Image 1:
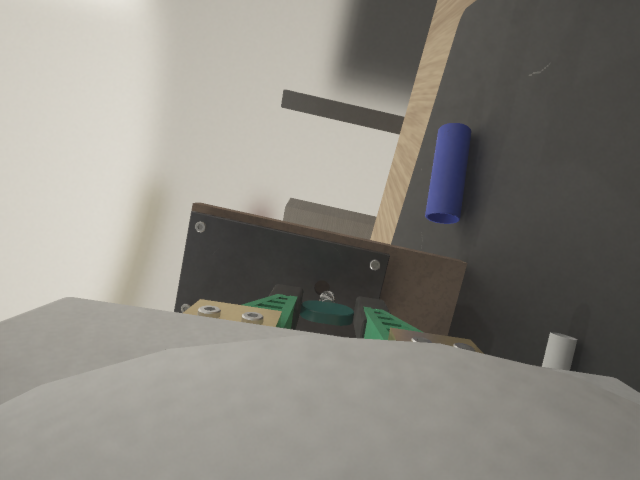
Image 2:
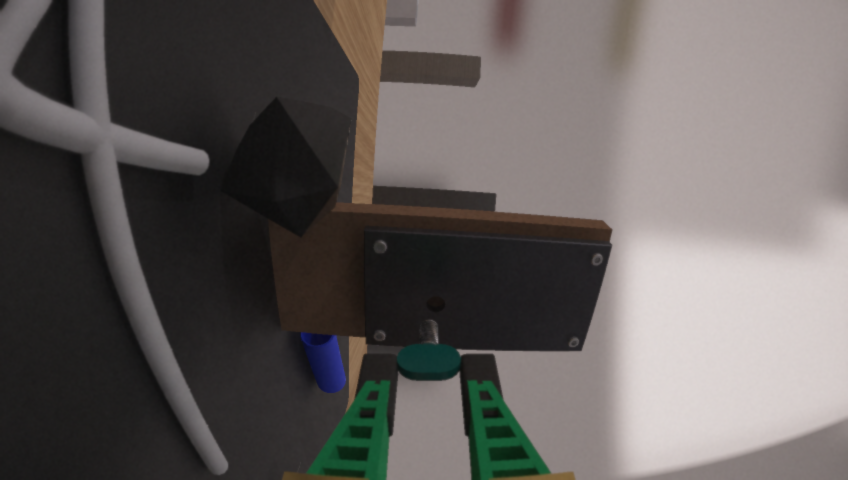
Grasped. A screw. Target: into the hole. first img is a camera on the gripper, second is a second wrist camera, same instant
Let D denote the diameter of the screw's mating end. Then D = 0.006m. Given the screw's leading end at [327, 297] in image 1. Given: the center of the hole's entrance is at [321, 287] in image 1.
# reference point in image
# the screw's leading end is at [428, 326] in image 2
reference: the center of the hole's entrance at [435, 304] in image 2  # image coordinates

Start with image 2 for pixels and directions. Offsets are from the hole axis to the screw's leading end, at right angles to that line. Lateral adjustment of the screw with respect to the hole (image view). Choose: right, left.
Right

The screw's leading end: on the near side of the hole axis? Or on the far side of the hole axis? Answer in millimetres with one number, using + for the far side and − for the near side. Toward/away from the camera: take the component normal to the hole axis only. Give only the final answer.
-0.1
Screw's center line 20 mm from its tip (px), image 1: [327, 314]
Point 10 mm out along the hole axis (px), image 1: [321, 294]
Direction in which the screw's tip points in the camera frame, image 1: [0.00, -0.13, 0.99]
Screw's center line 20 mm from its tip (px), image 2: [428, 366]
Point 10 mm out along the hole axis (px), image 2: [436, 320]
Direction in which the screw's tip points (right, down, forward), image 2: [0.00, -0.42, 0.91]
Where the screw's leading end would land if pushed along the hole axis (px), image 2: [428, 304]
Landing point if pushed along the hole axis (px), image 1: [327, 288]

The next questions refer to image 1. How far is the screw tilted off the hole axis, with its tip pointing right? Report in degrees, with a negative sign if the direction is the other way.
0
